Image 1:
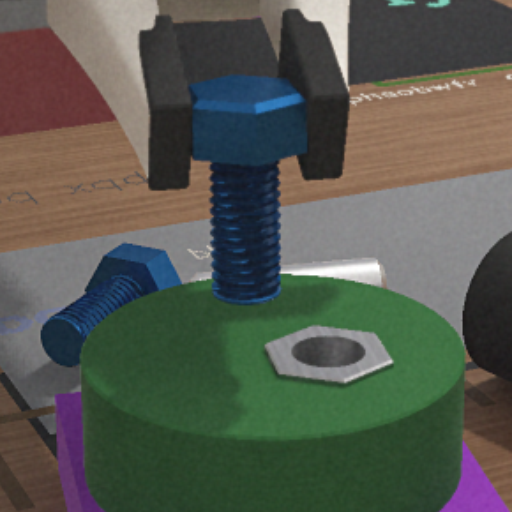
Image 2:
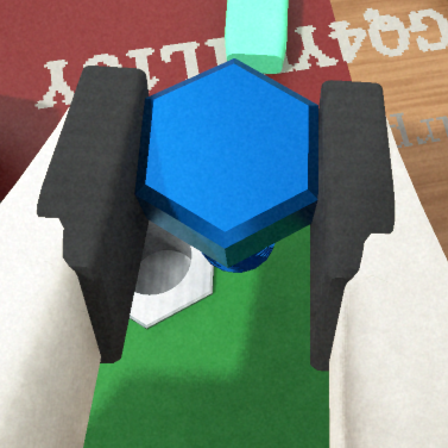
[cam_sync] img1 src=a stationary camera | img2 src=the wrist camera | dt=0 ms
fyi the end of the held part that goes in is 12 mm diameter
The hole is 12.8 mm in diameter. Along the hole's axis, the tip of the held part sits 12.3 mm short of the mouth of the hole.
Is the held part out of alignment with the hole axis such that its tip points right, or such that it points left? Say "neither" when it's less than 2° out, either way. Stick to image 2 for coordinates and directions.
neither
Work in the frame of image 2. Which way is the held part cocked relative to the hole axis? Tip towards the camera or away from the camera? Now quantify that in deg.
2° away
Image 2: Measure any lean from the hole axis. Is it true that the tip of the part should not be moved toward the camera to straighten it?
No
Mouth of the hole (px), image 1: (328, 351)
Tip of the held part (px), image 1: (246, 293)
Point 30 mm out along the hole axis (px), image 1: (329, 188)
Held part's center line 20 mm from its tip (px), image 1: (244, 180)
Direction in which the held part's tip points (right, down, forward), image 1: [0.00, 0.95, 0.30]
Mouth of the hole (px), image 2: (152, 256)
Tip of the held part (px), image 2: (237, 235)
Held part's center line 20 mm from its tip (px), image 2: (233, 192)
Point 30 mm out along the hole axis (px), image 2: (121, 191)
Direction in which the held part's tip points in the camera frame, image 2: [-0.08, 0.37, 0.93]
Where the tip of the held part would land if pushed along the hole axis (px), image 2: (239, 257)
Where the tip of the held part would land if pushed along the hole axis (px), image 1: (247, 359)
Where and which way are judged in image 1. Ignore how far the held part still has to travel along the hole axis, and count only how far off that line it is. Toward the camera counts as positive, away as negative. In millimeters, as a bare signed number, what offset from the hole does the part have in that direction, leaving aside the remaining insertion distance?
3.2
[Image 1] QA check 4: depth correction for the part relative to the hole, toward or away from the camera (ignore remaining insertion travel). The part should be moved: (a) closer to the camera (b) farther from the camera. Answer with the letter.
b
